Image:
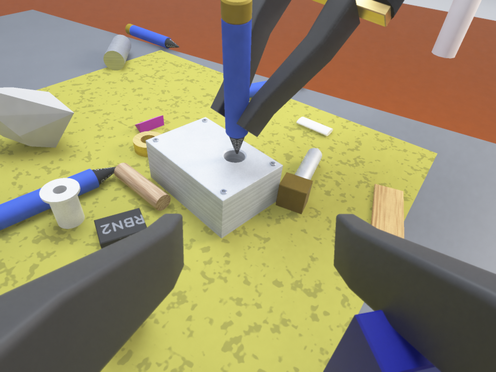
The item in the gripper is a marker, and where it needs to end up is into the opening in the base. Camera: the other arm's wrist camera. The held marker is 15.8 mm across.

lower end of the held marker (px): (237, 153)
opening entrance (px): (234, 155)
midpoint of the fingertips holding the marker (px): (234, 122)
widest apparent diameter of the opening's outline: 22 px
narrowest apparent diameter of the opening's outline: 13 px
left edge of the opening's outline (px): (223, 154)
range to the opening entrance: 25.5 cm
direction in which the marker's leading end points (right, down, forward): [-0.03, 0.63, 0.77]
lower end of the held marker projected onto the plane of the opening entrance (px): (236, 156)
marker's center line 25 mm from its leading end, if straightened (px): (239, 123)
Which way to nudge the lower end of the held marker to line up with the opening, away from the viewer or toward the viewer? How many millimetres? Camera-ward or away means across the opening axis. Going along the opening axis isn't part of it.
1.6 mm away
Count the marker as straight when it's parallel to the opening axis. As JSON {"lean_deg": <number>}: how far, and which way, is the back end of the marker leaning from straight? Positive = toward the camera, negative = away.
{"lean_deg": 10}
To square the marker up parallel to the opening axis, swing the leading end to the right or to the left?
left
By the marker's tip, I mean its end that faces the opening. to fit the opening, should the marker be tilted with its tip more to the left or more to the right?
left
